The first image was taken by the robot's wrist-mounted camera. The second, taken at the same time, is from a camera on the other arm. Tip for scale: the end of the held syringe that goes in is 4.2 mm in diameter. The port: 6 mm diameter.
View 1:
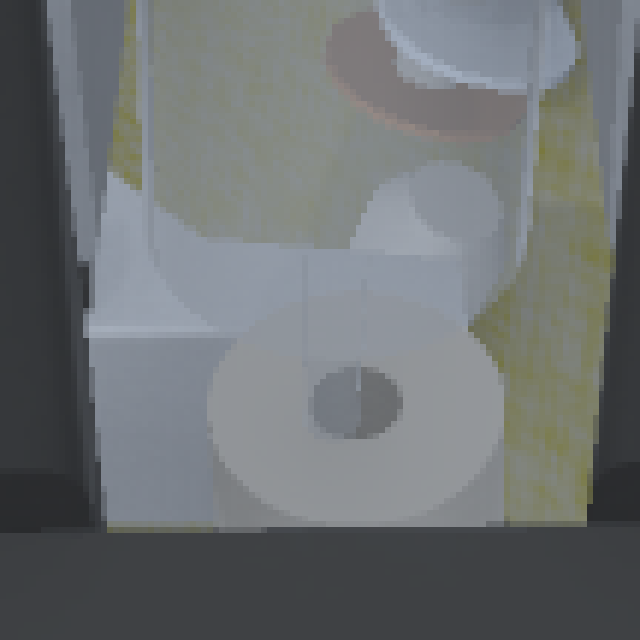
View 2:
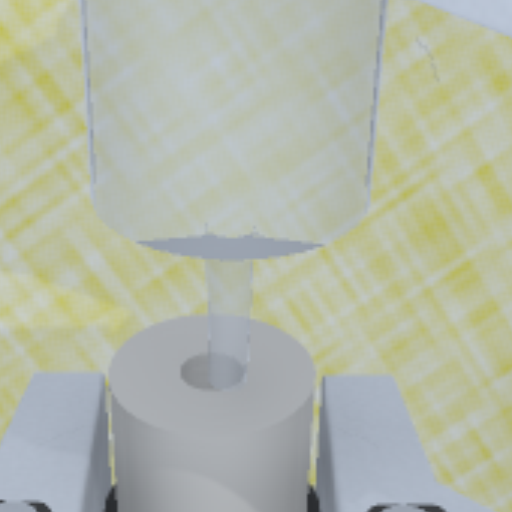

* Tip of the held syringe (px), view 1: [331, 420]
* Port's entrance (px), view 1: [356, 402]
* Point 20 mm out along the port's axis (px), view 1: [349, 179]
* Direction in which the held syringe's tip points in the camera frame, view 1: [-0.02, 0.82, 0.57]
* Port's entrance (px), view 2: [212, 371]
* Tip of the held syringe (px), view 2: [228, 380]
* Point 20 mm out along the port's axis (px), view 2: [211, 175]
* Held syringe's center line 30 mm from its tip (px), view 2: [232, 57]
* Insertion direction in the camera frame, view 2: [-0.01, 0.76, 0.65]
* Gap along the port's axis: 0.2 mm
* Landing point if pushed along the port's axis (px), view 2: [228, 382]
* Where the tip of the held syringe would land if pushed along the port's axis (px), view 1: [331, 422]
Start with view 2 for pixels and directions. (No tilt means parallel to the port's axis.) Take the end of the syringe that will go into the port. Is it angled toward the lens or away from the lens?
Toward the lens
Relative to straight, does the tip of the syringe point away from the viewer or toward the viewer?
toward
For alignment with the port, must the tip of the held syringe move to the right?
No
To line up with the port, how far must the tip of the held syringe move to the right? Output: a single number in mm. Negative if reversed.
-1.5
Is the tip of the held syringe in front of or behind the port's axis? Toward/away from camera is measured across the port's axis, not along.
In front
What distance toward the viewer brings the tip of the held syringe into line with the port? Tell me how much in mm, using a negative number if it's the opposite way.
-1.7
